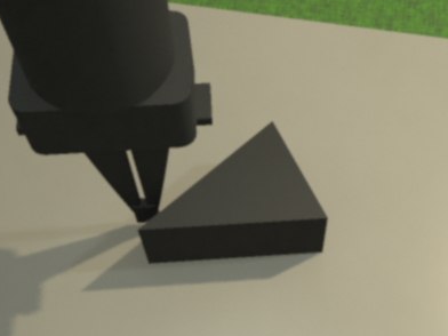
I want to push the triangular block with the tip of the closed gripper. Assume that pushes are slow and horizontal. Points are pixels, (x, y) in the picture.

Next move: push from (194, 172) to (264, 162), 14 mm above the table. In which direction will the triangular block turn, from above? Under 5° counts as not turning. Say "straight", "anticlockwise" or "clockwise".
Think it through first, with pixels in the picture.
In the picture, it goes mostly right.
The center of mass is at (248, 206). Projected to the push's height, it's at (248, 213).
The push's line passes above the center of mass.
Pushing right, above the center of mass, turns it clockwise.
Answer: clockwise
